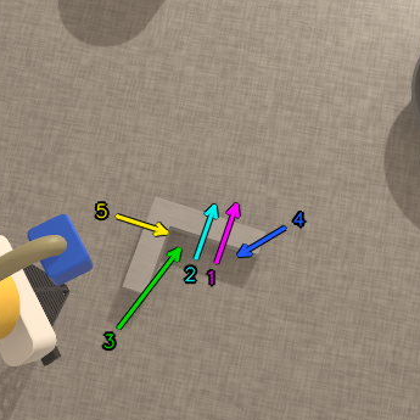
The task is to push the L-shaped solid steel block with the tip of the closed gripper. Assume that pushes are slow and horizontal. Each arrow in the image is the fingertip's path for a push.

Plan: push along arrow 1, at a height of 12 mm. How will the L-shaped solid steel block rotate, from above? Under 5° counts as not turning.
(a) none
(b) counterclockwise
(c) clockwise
b
